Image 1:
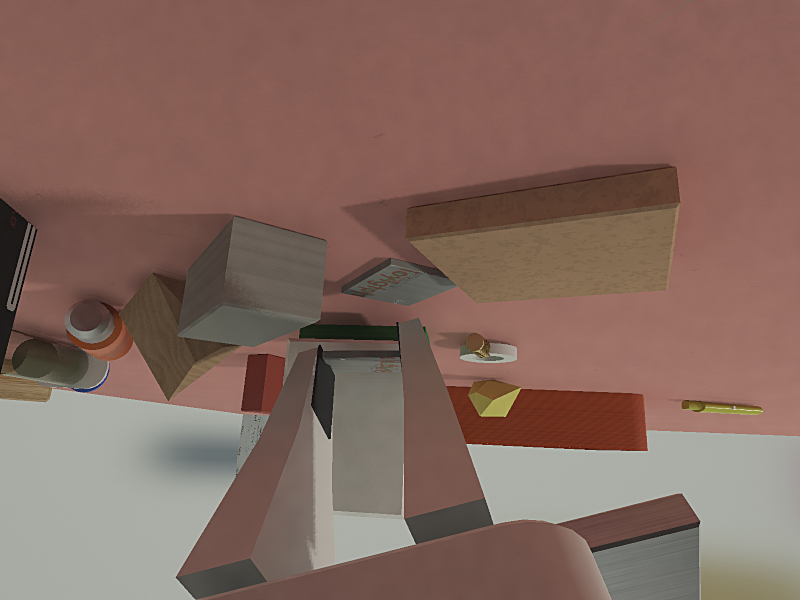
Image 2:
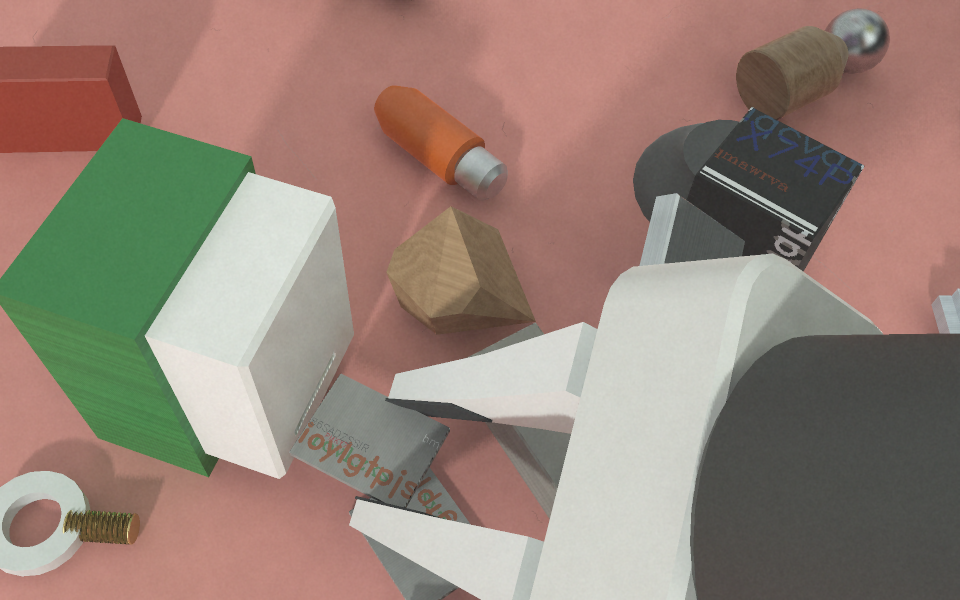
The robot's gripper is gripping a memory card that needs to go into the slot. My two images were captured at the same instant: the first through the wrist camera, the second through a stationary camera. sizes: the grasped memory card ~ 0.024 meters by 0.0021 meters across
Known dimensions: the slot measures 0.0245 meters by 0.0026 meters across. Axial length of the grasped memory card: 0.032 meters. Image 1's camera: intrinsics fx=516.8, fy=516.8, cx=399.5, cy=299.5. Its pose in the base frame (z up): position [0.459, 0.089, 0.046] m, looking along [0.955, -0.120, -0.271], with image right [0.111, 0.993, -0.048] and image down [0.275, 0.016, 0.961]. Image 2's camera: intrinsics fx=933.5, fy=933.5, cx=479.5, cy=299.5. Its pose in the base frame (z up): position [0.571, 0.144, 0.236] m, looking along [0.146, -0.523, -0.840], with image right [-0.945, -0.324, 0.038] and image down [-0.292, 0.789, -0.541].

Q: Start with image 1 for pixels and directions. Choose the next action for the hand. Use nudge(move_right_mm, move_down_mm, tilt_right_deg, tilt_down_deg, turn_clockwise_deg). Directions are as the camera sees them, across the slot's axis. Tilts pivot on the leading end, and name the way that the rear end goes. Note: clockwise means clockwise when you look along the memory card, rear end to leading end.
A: nudge(-6.1, -2.1, -8, 0, 3)
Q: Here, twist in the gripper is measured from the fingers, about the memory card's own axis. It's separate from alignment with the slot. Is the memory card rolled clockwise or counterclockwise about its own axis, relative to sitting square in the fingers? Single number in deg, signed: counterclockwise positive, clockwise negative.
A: -14
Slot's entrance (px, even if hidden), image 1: (351, 365)
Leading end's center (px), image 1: (367, 370)
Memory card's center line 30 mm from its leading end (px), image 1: (364, 355)
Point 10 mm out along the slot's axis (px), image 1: (345, 361)
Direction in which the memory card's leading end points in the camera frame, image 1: [-0.04, 0.27, 0.96]
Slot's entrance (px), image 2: (315, 392)
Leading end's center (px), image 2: (315, 413)
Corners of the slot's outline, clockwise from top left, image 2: (334, 350), (335, 355), (295, 435), (294, 431)
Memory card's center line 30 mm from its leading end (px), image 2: (419, 466)
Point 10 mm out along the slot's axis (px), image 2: (351, 404)
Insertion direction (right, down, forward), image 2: [-0.95, -0.29, 0.15]
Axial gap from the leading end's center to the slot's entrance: 3 mm
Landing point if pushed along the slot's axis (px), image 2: (304, 409)
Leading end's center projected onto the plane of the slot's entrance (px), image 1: (368, 371)
